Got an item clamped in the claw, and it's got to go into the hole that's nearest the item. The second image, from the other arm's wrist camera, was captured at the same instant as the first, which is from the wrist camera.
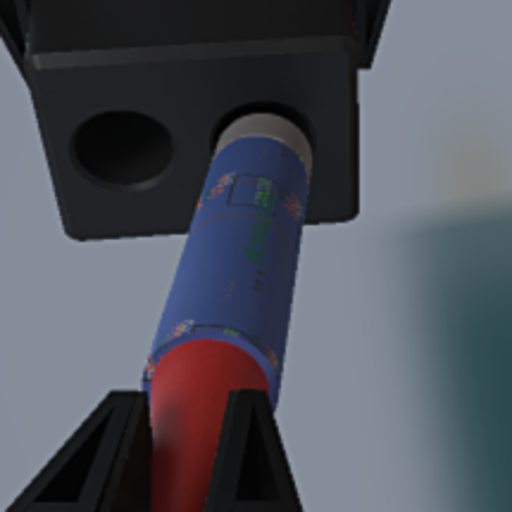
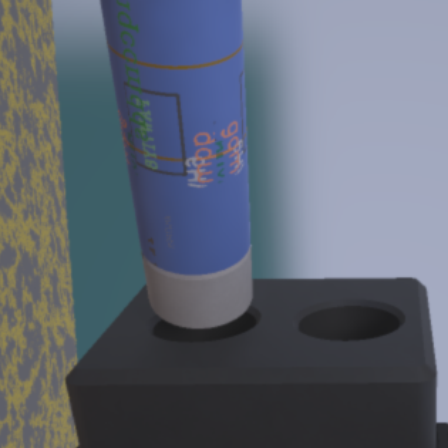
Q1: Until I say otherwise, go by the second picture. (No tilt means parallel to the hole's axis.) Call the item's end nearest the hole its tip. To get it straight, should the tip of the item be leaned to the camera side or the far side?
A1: Lean it 21.2° to the camera side.

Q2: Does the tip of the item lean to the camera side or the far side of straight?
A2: It leans to the far side, by 21.2°.

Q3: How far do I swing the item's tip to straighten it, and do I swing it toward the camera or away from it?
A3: 21.2°, toward the camera
